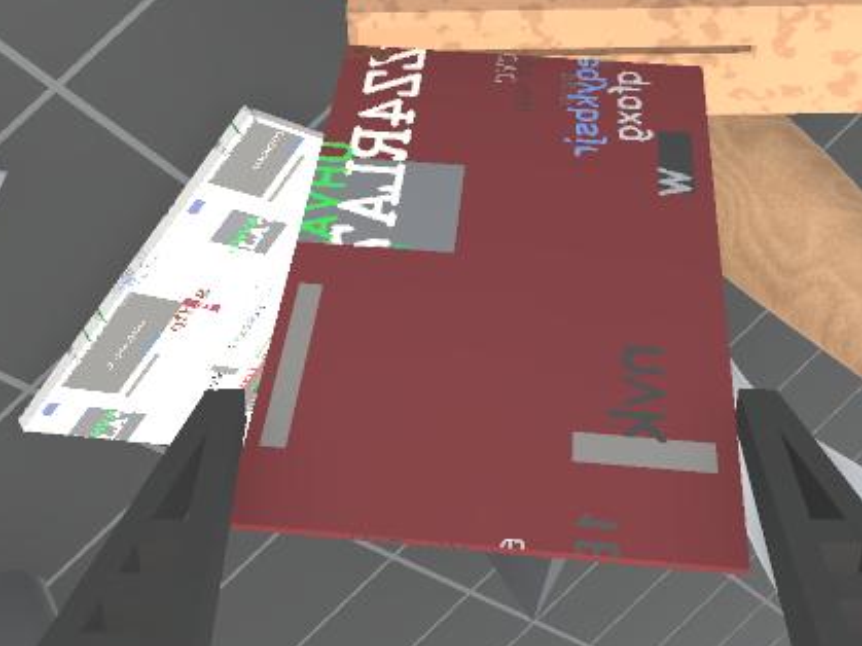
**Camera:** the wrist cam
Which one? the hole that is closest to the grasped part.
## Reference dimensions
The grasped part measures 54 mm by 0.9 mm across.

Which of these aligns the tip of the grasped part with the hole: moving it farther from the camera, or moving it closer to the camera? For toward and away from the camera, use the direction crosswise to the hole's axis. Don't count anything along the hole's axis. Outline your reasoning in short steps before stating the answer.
Tip at (523, 57), hole at (575, 54)
Gap along the axis ≈ 2.9 mm
Pushed straight in, it lands at (522, 44)
Its miss has a component of 15.6 px closer to the camera
Scale that way ≈ 4.89 px/mm
Offset = 15.6 / 4.89 = 3.2 mm
=> Farther
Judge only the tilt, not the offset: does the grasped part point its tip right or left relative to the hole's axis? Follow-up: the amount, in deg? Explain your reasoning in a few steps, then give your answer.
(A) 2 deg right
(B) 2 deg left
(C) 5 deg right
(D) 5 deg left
Tip at (523, 57)
50 mm back along its center line: (503, 294)
If it were straight, that would be at (544, 319)
The difference has a component of 36.9 px left
At about 8.06 px/mm, that's 36.9 / 8.06 = 4.6 mm
Its back end leans asin(4.6 / 50) = 5° that way, so its tip points right
=> C
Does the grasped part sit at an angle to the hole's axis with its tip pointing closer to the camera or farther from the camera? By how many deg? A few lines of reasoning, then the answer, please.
Tip at (523, 57)
50 mm back along its center line: (503, 294)
If it were straight, that would be at (544, 319)
The difference has a component of 25.4 px closer to the camera
At about 5.15 px/mm, that's 25.4 / 5.15 = 4.9 mm
Its back end leans asin(4.9 / 50) = 6° that way, so its tip points farther from the camera
=> Farther, 6 deg
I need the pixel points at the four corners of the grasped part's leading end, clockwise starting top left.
(356, 44), (693, 65), (692, 70), (356, 49)
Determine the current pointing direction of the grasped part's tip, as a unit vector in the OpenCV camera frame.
[0.10, -0.57, 0.82]
